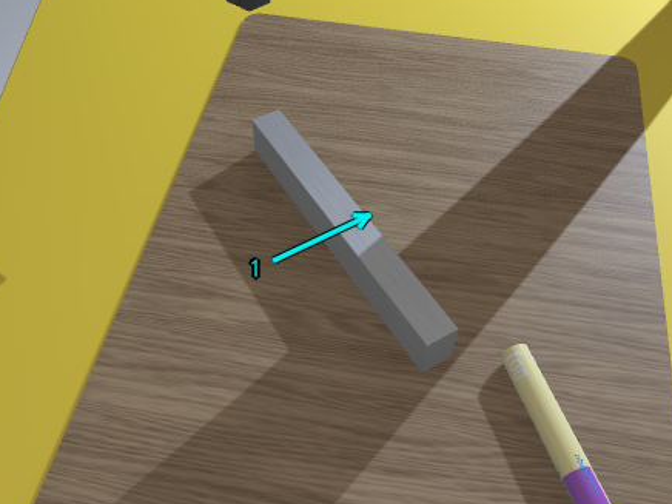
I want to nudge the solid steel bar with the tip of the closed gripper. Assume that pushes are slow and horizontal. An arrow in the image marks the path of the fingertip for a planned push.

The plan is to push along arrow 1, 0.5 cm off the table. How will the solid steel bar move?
It slides, and turns clockwise by about 25° (seen from above).
